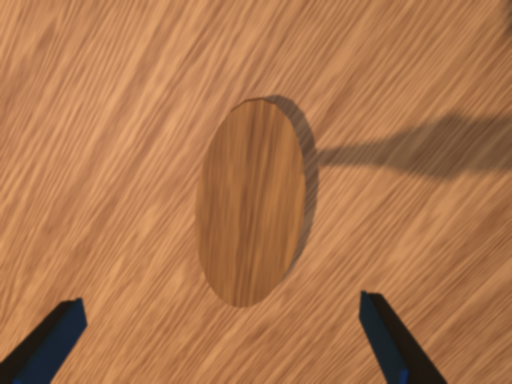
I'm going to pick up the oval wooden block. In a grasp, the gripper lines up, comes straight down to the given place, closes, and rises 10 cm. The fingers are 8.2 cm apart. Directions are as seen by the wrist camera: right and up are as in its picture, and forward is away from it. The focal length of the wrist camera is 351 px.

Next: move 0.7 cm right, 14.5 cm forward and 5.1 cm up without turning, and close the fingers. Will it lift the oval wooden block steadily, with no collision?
Yes
